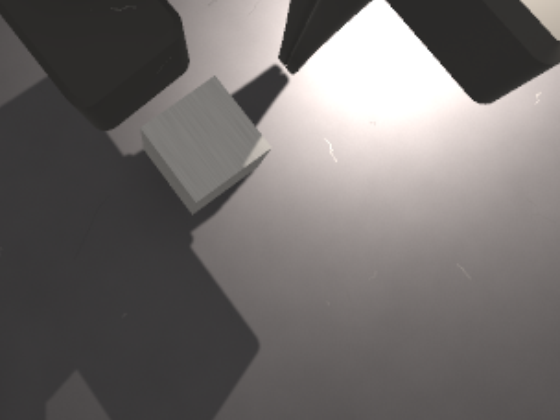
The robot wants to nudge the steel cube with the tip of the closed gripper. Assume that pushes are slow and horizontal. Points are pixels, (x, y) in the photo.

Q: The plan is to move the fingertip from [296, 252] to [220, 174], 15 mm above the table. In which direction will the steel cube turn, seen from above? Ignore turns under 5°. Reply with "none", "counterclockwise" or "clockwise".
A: none
